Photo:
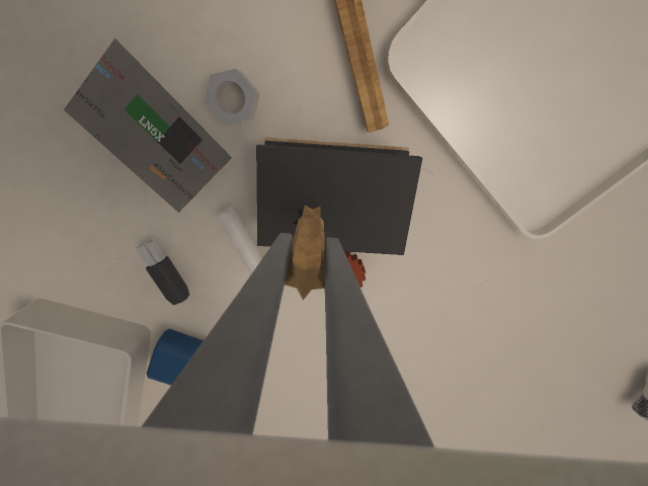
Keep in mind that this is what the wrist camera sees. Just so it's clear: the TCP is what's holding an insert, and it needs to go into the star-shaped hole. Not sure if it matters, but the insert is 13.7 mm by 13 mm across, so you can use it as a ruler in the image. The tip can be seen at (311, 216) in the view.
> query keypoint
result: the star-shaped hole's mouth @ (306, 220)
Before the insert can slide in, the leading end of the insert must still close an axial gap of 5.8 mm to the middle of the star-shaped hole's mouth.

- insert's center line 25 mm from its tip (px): (310, 229)
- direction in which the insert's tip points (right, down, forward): [0.00, -0.34, 0.94]
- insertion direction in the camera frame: [0.00, -0.40, 0.92]
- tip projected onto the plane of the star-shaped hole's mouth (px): (311, 212)
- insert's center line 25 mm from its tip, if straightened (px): (310, 232)
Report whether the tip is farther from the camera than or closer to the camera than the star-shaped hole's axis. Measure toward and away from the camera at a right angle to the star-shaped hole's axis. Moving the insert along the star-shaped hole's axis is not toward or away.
closer
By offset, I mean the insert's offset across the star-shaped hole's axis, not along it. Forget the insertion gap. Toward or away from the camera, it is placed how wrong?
Too much toward the camera
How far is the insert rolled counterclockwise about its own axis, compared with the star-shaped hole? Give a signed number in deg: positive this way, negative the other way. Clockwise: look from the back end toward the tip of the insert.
-2
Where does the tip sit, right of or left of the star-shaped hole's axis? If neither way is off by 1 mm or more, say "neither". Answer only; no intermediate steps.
right
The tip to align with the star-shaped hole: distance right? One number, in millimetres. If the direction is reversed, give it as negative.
-2.5
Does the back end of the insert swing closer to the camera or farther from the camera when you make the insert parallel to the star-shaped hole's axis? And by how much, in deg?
4 degrees farther
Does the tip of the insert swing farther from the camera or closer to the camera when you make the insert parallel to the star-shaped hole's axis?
closer
